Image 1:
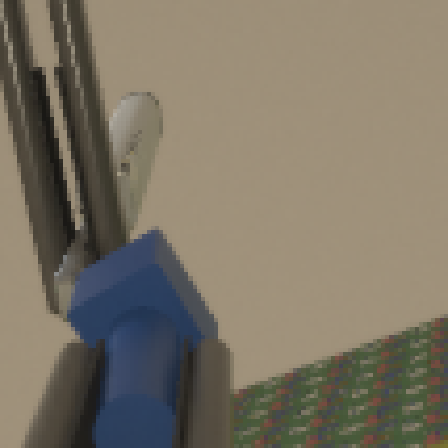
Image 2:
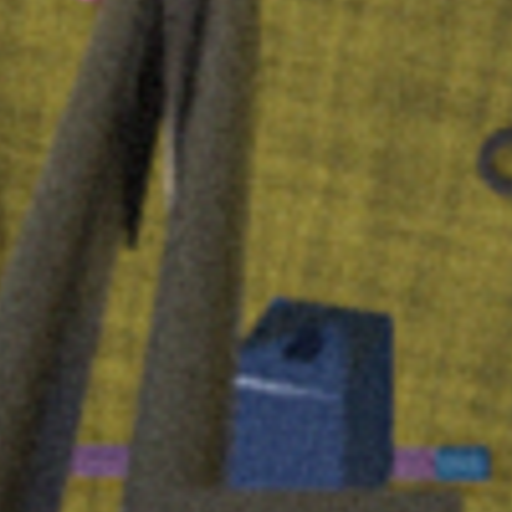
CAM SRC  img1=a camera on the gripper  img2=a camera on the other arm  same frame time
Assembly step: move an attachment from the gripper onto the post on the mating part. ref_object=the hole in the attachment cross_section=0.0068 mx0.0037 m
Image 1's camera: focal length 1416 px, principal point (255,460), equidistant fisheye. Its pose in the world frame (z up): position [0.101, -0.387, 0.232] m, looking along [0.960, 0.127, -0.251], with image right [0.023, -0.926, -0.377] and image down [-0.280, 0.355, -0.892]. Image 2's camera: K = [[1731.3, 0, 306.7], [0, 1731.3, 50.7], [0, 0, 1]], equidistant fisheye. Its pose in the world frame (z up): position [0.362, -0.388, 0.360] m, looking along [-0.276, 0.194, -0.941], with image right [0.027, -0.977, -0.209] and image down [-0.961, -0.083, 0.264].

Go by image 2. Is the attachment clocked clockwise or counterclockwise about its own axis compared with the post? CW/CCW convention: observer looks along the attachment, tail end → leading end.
counterclockwise

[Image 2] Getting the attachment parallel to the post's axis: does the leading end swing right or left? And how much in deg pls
right, 1.9 degrees

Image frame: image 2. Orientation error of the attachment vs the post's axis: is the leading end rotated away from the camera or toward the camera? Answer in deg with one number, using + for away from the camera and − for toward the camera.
0.0

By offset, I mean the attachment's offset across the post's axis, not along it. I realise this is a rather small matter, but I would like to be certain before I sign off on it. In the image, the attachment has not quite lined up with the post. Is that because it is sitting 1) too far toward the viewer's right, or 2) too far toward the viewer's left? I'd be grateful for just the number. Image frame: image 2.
1

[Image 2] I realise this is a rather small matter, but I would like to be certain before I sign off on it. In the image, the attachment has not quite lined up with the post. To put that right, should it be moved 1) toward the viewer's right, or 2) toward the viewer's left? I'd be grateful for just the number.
2

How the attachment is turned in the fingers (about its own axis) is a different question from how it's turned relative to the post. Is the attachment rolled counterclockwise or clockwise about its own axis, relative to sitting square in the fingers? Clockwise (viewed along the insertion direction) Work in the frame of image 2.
counterclockwise
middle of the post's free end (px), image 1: (68,301)
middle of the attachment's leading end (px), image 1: (147,300)
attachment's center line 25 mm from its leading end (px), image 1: (143,356)
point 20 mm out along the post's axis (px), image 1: (51,344)
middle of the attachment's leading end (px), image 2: (307,343)
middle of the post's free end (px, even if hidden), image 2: (188,303)
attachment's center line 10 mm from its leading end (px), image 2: (310,427)
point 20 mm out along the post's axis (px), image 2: (195,470)
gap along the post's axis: 5 mm
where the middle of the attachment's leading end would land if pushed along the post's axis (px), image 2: (307,300)
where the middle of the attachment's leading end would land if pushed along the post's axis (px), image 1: (149,290)

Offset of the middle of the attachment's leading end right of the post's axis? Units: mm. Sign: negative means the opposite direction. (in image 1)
10
